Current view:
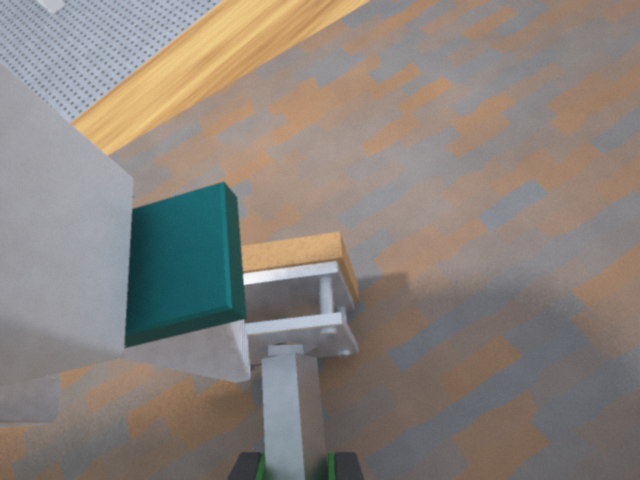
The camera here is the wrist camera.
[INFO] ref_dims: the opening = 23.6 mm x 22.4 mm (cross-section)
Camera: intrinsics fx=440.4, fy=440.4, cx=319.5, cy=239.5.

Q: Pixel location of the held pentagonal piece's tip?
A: (287, 361)
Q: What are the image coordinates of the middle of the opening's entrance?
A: (287, 349)
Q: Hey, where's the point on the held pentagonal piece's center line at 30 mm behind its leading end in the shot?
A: (293, 445)
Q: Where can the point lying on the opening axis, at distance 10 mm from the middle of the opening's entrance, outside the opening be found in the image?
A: (287, 375)
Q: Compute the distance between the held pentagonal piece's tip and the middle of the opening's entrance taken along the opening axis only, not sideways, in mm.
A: 4.5 mm
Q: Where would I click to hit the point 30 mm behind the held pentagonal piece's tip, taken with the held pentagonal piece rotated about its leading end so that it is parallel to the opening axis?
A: (289, 446)
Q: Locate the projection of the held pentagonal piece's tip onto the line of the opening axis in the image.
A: (287, 361)
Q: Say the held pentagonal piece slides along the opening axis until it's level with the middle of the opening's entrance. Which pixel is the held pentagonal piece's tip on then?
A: (287, 349)
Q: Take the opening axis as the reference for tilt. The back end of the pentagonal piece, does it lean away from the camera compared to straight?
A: No
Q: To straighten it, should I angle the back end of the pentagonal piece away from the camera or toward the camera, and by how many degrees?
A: Away from the camera, 3 degrees
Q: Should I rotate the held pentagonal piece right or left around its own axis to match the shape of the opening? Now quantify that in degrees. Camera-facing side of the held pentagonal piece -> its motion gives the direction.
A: Left, 11°
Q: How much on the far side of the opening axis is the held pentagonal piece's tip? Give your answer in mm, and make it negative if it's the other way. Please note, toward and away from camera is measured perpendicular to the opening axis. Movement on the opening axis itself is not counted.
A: 0.2
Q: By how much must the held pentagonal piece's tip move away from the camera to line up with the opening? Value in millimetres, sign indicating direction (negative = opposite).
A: -0.2
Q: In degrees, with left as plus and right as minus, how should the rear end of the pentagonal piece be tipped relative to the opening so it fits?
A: +2°
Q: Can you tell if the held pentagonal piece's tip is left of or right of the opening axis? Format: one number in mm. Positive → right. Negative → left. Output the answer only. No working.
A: 0.0
